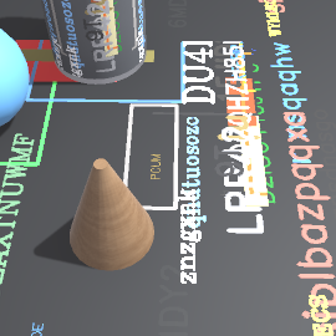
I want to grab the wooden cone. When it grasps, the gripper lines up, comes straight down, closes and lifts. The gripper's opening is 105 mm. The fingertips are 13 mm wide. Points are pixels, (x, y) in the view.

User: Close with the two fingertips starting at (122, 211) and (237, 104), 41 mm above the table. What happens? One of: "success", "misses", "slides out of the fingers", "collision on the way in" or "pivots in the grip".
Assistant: collision on the way in
